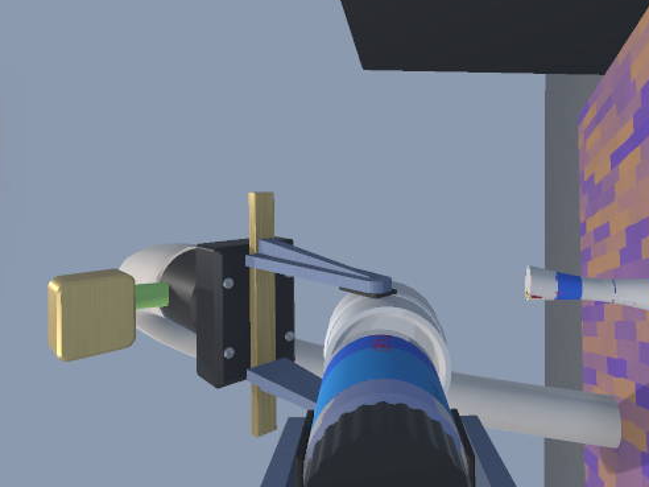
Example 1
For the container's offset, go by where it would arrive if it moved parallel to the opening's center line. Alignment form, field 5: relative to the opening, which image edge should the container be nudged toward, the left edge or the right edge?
Right edge
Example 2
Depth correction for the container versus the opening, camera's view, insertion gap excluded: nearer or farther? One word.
farther
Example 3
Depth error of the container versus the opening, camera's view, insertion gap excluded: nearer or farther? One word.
nearer
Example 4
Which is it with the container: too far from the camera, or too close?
Too close to the camera, 6 mm.
